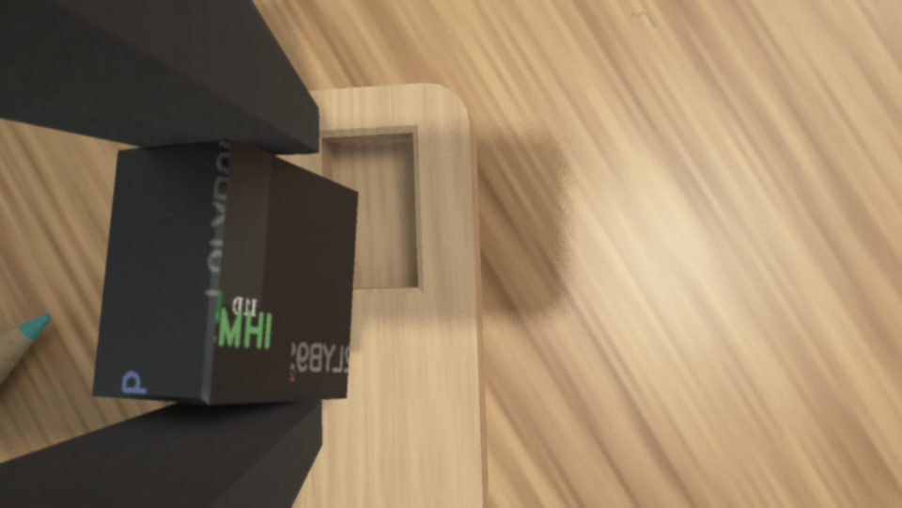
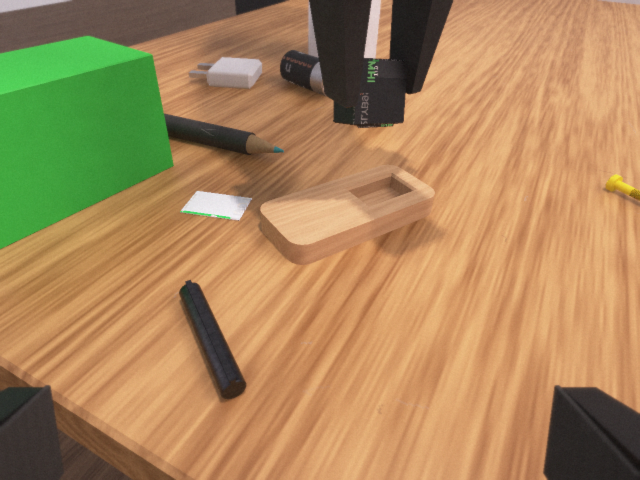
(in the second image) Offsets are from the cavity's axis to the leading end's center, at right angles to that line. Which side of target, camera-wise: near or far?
Near.
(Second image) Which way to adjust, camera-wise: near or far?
Far.
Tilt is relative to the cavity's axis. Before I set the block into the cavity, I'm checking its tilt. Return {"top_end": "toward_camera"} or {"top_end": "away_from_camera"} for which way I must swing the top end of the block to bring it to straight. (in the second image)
{"top_end": "toward_camera"}
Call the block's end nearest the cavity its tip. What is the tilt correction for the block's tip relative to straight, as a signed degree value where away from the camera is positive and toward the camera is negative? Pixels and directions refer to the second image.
+19°
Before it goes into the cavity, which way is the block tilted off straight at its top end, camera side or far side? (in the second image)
Far side
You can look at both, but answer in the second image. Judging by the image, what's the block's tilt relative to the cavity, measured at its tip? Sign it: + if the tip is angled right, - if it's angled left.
3°
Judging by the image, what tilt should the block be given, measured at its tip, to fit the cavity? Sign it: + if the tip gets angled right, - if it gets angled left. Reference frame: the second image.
-3°
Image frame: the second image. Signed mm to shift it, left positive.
-9.4 mm
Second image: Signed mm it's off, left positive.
9.4 mm
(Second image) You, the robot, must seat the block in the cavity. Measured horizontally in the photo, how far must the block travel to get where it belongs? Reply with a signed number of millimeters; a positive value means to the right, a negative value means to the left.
+9.4 mm
